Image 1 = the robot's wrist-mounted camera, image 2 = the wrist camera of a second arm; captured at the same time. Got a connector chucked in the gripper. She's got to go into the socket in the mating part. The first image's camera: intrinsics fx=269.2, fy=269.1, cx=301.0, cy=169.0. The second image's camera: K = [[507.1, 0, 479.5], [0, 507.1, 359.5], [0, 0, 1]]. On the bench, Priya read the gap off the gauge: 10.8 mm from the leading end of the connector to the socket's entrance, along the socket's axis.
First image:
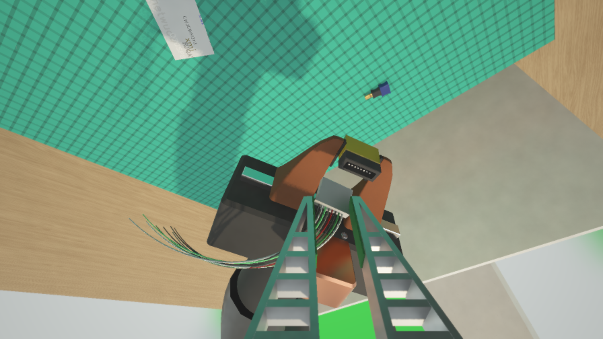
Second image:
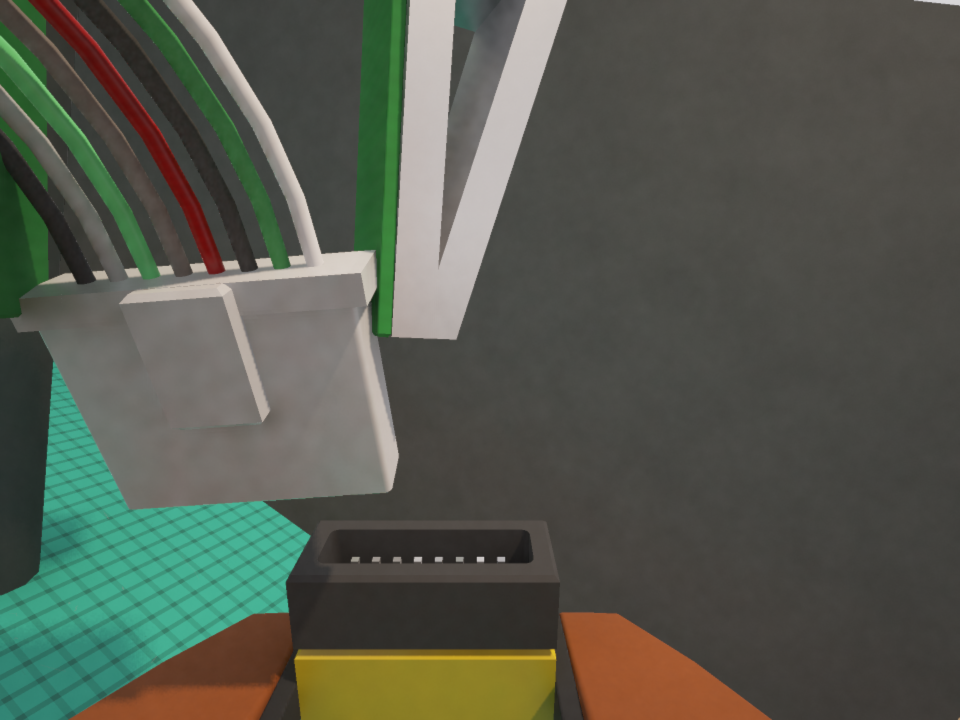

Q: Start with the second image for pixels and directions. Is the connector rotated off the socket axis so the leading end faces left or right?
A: right
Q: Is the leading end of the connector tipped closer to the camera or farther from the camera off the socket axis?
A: farther
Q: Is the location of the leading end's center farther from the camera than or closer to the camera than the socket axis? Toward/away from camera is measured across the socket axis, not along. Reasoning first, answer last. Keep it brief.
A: The second image: leading end at [270, 483], socket at [427, 545]
The first image: leading end at [336, 185], socket at [359, 170]
Let g be the gap along the axis, d the offset away from the second image's camera, and s the offset to the right in the second image
s ≈ -12.4 mm
In the second image it looks 5.2 mm out along the axis: 0.82 g + 0.56 d + 0.08 s = 5.2
In the first image it looks 7.7 mm out along the axis: 0.67 g - 0.7 d + 0.23 s = 7.7
Solving: g = 10.8 mm, d = -4.7 mm
So: closer
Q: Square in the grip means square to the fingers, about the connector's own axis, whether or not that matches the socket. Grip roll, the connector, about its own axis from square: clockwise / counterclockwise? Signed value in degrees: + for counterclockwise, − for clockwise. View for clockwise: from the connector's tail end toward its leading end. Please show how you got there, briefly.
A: Across its leading end, its midline runs from [145, 491] to [396, 474]
Square in the fingers, that would run from [126, 524] to [394, 447]
So it's rolled about 21° clockwise
So: -21
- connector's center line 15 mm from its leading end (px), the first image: [331, 207]
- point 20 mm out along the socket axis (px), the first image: [360, 195]
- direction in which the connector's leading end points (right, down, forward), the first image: [0.27, -0.76, 0.59]
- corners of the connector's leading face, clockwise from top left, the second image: [161, 472], [400, 455], [392, 495], [127, 513]
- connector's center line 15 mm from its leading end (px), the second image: [207, 292]
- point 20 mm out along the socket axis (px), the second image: [421, 340]
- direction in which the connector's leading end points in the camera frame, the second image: [0.07, 0.89, 0.45]
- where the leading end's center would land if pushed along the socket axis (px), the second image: [284, 604]
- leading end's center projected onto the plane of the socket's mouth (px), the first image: [337, 172]
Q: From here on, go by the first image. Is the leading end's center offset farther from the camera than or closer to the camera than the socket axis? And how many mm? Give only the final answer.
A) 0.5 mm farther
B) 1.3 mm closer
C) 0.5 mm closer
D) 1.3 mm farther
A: D
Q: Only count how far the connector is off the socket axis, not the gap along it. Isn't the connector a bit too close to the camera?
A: No
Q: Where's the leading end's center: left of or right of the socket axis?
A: left
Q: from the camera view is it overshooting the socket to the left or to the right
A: to the left
